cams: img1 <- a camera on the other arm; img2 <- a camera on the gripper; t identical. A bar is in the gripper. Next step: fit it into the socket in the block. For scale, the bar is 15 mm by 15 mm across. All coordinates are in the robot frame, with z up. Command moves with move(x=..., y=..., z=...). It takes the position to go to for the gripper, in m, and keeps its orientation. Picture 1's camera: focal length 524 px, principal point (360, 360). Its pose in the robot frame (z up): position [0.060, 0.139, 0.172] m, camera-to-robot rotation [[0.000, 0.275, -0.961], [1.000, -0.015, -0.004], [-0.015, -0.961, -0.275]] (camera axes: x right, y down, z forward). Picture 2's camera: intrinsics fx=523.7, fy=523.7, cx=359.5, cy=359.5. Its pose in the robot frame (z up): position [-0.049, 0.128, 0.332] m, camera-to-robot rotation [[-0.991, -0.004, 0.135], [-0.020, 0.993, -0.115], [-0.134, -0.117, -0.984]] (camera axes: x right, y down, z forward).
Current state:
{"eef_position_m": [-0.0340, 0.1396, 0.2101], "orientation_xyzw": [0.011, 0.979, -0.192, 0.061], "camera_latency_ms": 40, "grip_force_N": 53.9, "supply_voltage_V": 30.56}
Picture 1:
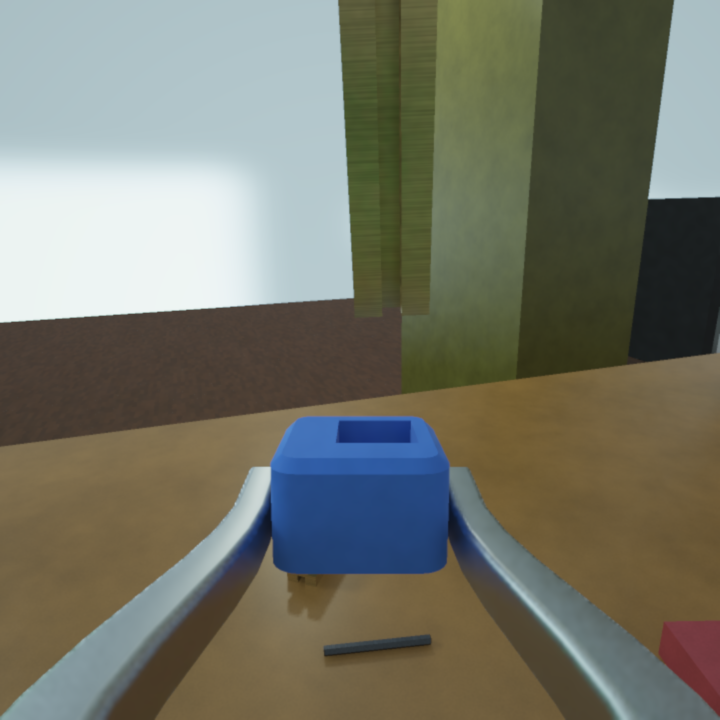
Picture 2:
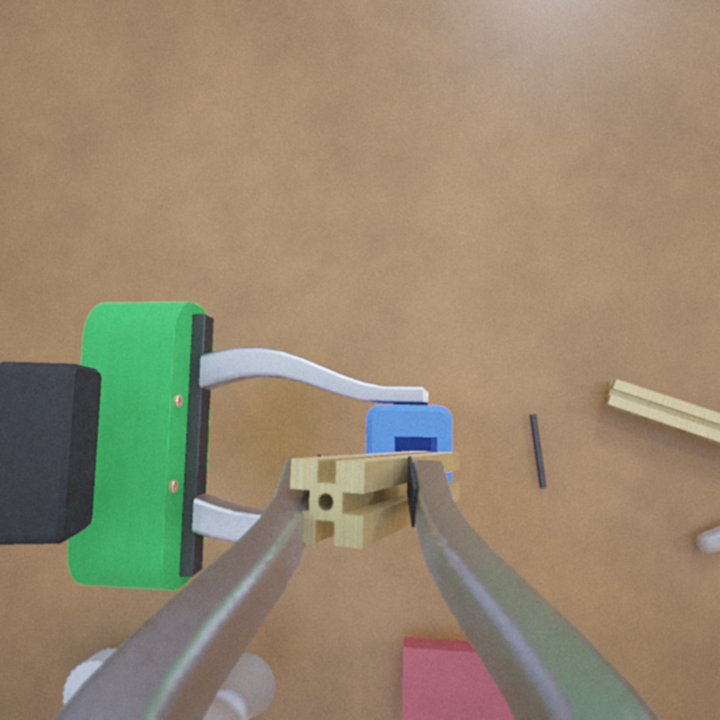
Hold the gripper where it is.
move(x=-0.0340, y=0.1396, z=0.2101)
